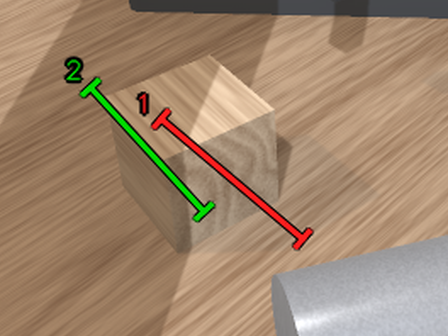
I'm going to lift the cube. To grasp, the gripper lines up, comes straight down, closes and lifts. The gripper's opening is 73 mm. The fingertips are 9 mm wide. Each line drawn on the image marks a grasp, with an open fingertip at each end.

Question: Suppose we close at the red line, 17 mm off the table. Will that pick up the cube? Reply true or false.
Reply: true
